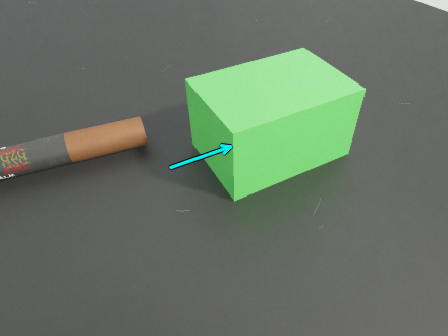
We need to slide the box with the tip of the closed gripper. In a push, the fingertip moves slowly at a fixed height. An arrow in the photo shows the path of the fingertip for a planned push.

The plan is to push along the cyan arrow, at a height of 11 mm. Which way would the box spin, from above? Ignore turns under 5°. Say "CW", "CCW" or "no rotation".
no rotation
